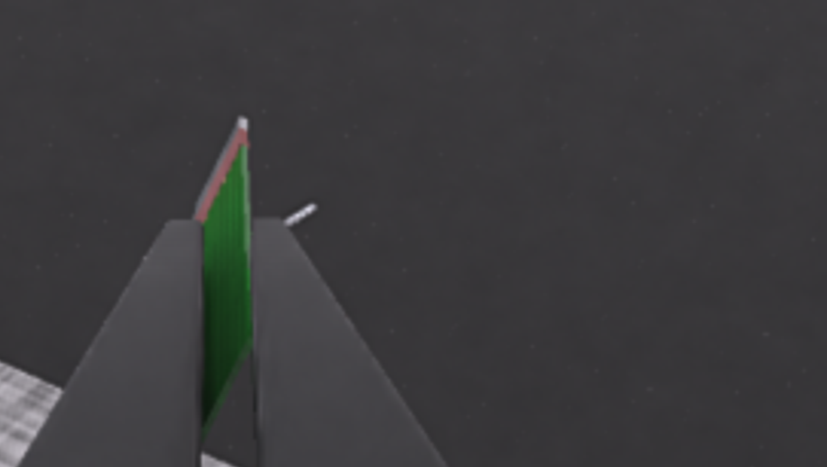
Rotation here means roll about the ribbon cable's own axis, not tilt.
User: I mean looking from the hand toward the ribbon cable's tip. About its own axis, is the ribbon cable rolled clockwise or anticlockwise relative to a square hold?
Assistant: clockwise

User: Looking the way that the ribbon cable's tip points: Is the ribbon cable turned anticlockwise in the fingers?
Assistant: no
